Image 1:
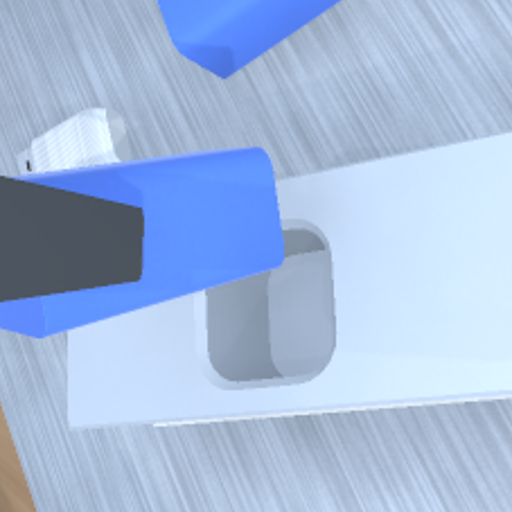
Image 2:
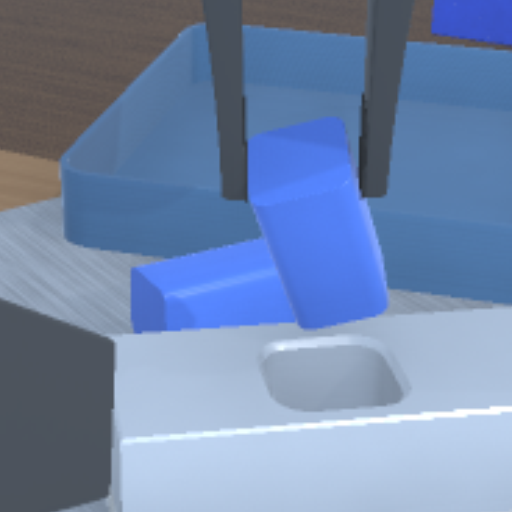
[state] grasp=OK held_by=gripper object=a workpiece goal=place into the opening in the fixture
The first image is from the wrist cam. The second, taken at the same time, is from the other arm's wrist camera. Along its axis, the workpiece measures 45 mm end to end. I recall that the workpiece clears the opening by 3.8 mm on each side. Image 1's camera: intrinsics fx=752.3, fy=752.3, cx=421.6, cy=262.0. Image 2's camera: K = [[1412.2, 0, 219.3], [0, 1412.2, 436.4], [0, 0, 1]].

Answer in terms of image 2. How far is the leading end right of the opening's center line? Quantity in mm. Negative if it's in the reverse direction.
0.4

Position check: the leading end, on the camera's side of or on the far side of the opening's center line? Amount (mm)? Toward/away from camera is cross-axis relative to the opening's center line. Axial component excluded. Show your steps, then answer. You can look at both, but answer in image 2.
Image 2: leading end at [339, 287], opening at [332, 371]
Image 1: leading end at [240, 208], opening at [261, 304]
Let g be the gap along the axis, d the offset away from image 2's camera, and s the offset to the right in image 2
s ≈ 0.4 mm
In image 2 it looks 20.9 mm out along the axis: 0.86 g + 0.51 d = 20.9
In image 1 it looks -17.9 mm across the axis (down is positive): -1.0 d + 0.04 s = -17.9
Solving: g = 13.7 mm, d = 17.9 mm
So: 17.9 mm to the far side

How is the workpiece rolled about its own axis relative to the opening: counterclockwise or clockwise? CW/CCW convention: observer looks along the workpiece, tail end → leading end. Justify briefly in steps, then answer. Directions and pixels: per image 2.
Across its leading end, its midline runs from [294, 297] to [385, 277]
Matched to the opening, that would run from [295, 304] to [383, 271]
So it's rolled about 11° clockwise
So: clockwise

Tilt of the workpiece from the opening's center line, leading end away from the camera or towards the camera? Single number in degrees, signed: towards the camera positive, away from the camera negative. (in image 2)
-23

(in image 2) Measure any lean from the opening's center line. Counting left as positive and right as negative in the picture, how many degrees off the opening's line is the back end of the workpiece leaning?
15°
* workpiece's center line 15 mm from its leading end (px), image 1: [172, 222]
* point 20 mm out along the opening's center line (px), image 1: [200, 295]
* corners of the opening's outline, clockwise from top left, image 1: [198, 243], [321, 221], [331, 372], [203, 385]
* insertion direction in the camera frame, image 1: [0.37, 0.13, 0.92]
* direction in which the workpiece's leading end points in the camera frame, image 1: [0.63, -0.22, 0.74]
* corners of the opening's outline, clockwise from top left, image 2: [257, 345], [377, 336], [411, 399], [283, 410]
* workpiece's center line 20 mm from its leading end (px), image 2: [321, 234]
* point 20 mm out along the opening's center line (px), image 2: [337, 298]
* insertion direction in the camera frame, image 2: [-0.01, 0.84, 0.55]
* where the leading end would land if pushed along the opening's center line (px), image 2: [336, 336]
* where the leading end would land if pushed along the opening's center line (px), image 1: [278, 221]

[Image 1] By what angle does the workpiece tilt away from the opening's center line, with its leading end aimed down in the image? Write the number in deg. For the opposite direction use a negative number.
-23

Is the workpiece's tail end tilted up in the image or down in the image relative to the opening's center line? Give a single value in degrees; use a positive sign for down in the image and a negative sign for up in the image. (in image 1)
23
